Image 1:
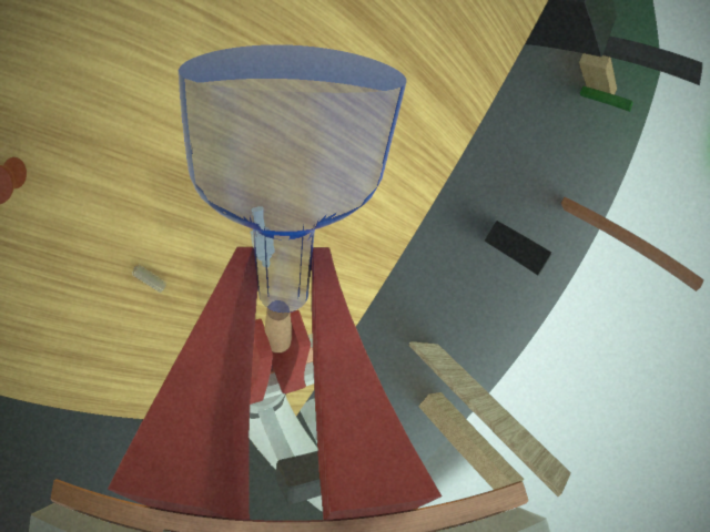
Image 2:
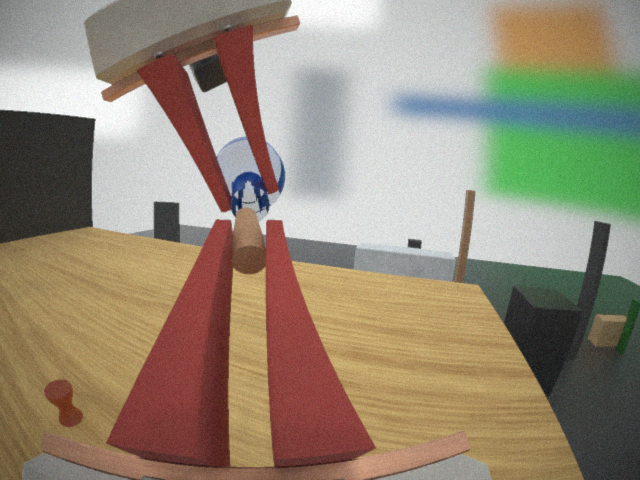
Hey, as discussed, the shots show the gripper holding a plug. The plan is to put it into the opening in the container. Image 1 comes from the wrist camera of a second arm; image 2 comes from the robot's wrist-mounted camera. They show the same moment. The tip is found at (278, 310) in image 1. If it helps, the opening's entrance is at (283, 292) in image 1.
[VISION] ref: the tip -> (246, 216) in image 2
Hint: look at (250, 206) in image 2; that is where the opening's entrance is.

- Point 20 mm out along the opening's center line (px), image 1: (284, 321)
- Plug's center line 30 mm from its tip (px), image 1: (278, 338)
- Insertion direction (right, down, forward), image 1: [0.16, -0.68, -0.72]
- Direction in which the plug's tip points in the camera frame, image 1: [0.21, -0.58, -0.79]
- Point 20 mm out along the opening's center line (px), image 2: (251, 221)
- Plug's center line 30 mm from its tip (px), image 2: (249, 257)
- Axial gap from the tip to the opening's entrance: 12.0 mm
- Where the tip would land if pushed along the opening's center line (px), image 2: (245, 207)
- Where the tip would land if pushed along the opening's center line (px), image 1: (277, 292)
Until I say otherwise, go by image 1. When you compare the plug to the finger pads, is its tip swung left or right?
Left
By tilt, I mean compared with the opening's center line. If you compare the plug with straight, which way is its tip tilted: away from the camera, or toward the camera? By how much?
Toward the camera, 7 degrees
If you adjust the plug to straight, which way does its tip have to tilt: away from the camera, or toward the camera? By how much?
Away from the camera, 7 degrees
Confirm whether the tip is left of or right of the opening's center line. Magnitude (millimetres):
Left, 2.3 mm
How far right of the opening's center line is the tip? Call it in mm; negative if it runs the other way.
-2.3
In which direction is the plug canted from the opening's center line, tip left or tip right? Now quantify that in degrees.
Right, 2°
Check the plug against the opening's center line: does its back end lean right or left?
Left
